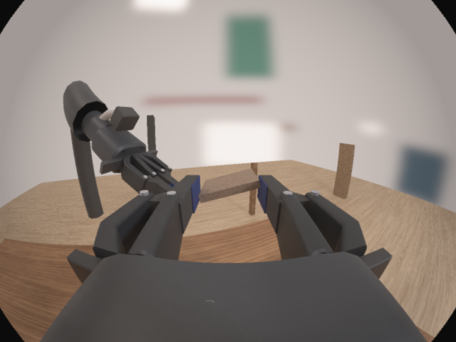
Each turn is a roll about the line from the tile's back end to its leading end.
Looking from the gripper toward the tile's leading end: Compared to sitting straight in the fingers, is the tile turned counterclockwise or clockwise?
Counterclockwise
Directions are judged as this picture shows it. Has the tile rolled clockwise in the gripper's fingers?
No
